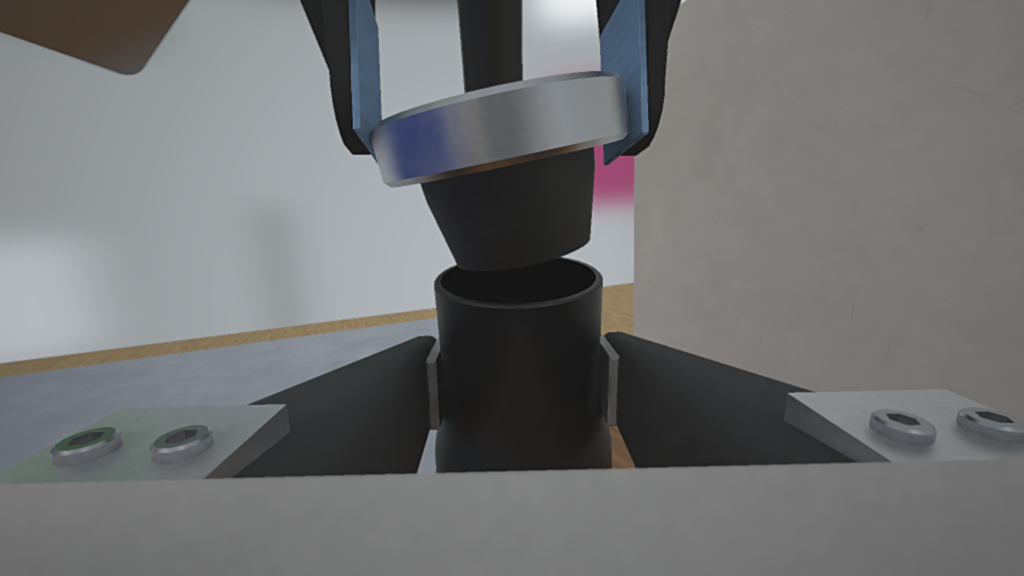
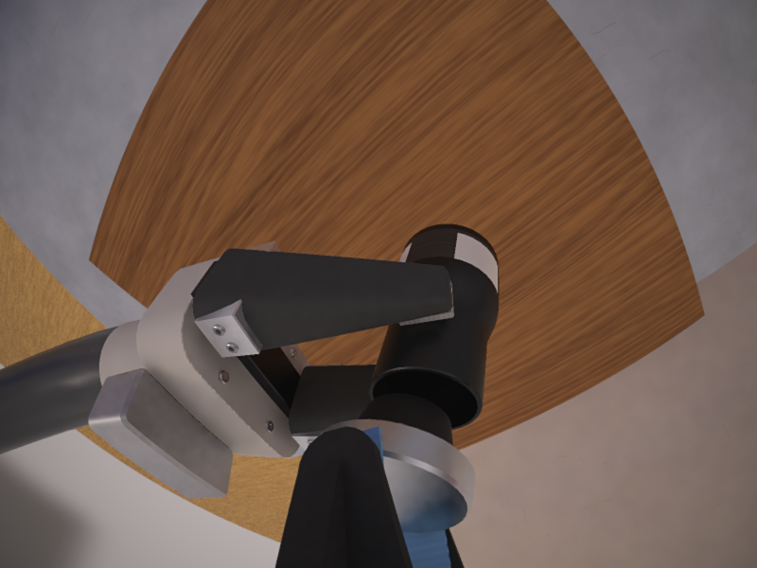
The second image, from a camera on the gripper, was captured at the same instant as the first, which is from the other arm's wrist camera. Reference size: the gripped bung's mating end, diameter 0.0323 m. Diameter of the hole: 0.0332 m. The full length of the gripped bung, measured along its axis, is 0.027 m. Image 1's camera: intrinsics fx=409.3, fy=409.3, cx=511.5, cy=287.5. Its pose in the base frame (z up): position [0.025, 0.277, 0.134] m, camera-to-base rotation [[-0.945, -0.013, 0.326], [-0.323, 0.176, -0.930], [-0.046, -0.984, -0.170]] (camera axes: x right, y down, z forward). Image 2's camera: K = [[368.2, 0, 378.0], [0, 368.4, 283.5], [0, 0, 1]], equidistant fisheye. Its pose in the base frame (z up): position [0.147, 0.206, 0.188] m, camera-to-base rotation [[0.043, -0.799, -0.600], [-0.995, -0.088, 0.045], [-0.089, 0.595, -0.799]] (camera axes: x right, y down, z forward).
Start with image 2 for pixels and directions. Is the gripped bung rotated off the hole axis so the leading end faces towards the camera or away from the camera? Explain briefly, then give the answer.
Leading end at (407, 423)
20 mm back along its center line: (391, 478)
If it were straight, that would be at (392, 483)
The difference has a component of 3.7 px towards the camera
At about 1.15 px/mm, that's 3.7 / 1.15 = 3.2 mm
Its tail end leans asin(3.2 / 20) = 9° that way, so its leading end points away from the camera
So: Away

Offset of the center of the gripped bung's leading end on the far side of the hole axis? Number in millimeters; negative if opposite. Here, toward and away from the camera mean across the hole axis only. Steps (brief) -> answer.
Image 2: leading end at (407, 423), hole at (424, 403)
Image 1: leading end at (522, 248), hole at (518, 275)
Let g be the gap along the axis, d the offset away from image 2's camera, and s the offset to the right in image 2
s ≈ -3.7 mm
In image 2 it looks 7.1 mm out along the axis: 0.85 g + 0.53 d + 0.01 s = 7.1
In image 1 it looks 1.1 mm across the axis (right is positive): 0.95 d + 0.31 s = 1.1
Solving: g = 6.9 mm, d = 2.4 mm
So: 2.4

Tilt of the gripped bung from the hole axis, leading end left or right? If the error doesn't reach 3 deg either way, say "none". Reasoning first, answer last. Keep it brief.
Leading end at (407, 423)
20 mm back along its center line: (391, 478)
If it were straight, that would be at (392, 483)
The difference has a component of 2.7 px left
At about 3.65 px/mm, that's 2.7 / 3.65 = 0.7 mm
Its tail end leans asin(0.7 / 20) = 2° that way, so its leading end points right
So: none

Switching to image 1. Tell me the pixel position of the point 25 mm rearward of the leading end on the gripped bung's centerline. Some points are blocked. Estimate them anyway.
(496, 116)

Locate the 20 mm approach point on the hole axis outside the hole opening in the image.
(515, 180)

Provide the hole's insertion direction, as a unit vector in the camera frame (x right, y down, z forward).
[0.03, 0.94, 0.33]

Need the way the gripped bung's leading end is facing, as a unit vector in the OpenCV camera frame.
[0.20, 0.93, 0.31]

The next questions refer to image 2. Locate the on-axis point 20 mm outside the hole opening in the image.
(411, 461)

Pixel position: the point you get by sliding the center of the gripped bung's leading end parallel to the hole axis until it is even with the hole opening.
(411, 405)

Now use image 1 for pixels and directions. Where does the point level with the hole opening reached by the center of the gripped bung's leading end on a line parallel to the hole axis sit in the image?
(523, 281)

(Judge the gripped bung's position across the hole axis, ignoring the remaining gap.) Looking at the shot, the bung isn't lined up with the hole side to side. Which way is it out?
Right

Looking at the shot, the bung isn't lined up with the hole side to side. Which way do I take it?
Left

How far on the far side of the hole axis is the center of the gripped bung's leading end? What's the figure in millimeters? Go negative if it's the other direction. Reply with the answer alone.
-4.2

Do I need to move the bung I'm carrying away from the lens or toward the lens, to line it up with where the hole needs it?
I need to move it away from the lens.
